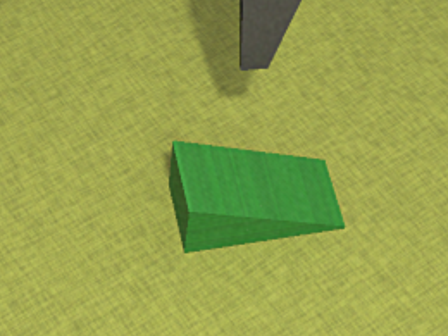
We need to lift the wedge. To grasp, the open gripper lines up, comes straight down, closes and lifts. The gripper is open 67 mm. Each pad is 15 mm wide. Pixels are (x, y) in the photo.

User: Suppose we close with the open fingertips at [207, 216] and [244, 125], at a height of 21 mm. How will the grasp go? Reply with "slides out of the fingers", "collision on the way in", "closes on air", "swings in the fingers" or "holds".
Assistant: collision on the way in
